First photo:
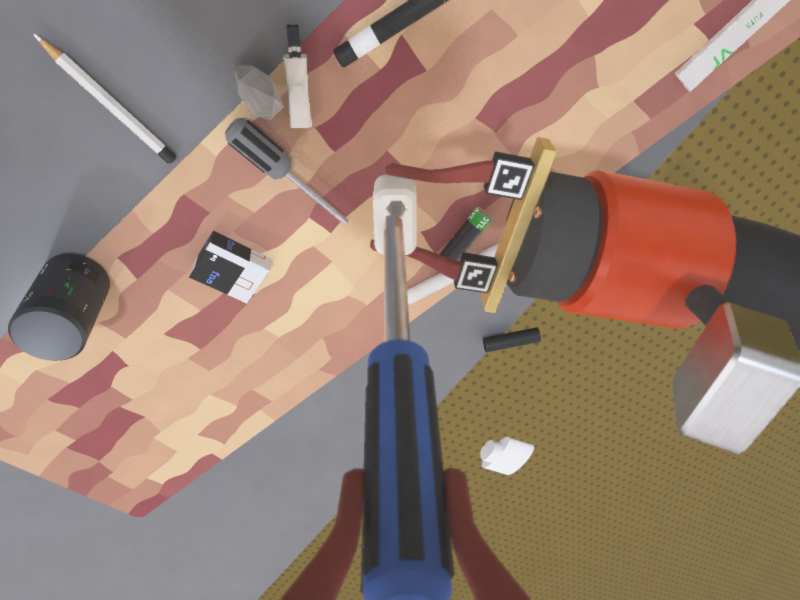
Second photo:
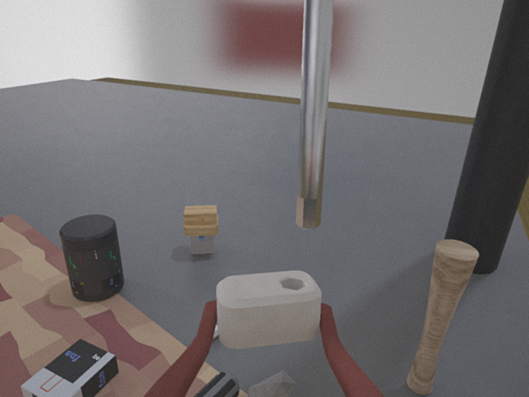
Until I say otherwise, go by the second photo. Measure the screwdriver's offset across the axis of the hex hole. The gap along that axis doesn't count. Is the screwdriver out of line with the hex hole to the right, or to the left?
right
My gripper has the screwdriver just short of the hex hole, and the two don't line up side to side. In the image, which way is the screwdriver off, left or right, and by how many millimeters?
Right, 4 mm
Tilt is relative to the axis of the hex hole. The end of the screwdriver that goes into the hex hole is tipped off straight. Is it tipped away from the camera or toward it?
away
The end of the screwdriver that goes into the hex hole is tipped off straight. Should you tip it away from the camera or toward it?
toward
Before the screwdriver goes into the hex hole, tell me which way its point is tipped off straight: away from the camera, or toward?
Away
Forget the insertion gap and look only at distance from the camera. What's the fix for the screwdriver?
Move it toward the camera.
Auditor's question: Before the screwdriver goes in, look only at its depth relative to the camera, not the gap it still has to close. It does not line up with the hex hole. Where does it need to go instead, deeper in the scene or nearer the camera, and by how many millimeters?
Nearer the camera, 3 mm
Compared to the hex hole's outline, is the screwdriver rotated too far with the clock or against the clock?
against
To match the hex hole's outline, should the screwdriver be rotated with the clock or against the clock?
with
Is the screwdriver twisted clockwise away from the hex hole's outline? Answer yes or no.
No
